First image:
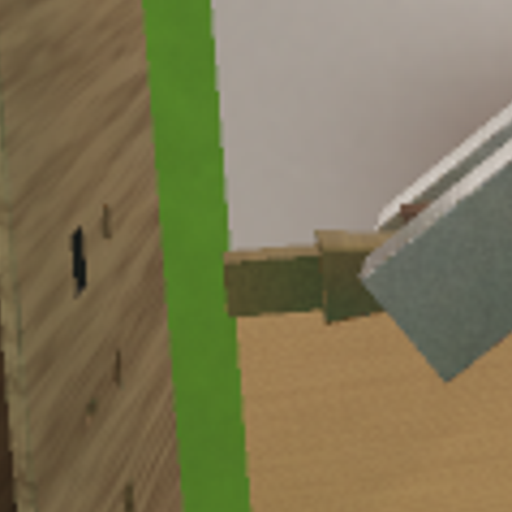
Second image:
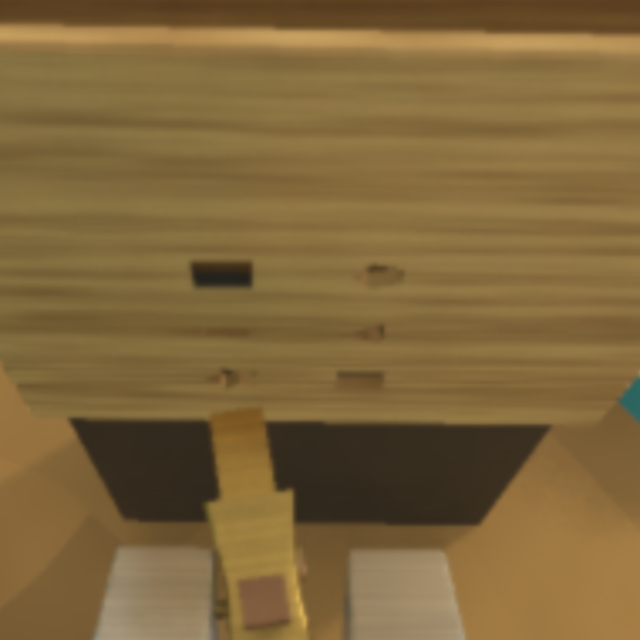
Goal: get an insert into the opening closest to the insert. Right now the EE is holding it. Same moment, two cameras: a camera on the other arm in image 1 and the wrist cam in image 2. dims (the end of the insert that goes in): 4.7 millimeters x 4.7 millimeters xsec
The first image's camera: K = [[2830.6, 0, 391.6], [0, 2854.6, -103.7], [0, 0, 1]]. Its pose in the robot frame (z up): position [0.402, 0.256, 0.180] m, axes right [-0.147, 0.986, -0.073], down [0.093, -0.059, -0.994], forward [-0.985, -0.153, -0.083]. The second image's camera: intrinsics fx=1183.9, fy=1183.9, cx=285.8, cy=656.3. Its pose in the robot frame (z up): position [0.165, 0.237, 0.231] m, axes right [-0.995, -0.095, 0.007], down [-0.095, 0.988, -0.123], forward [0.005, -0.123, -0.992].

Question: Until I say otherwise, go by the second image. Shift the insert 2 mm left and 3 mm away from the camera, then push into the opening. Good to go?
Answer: No. That move goes the wrong way. Swing the insert's tail end 9.2° left, pivoting on its tip. Shift the insert 2 mm left and 3 mm toward the camera. Then slide it straight in.
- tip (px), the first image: [225, 284]
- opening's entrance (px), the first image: [79, 260]
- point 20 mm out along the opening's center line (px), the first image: [315, 246]
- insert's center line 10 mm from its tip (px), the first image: [343, 274]
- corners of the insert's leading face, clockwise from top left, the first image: [222, 251], [224, 262], [227, 318], [225, 306]
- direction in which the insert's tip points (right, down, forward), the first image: [-0.99, 0.07, -0.09]
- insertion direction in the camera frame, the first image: [-1.00, 0.07, 0.07]
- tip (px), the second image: [236, 418]
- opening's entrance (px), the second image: [222, 274]
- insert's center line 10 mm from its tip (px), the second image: [252, 527]
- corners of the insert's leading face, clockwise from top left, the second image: [208, 413], [262, 405], [262, 422], [211, 429]
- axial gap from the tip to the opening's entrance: 12 mm
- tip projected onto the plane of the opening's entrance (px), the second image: [238, 289]
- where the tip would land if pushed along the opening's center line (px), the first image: [84, 292]
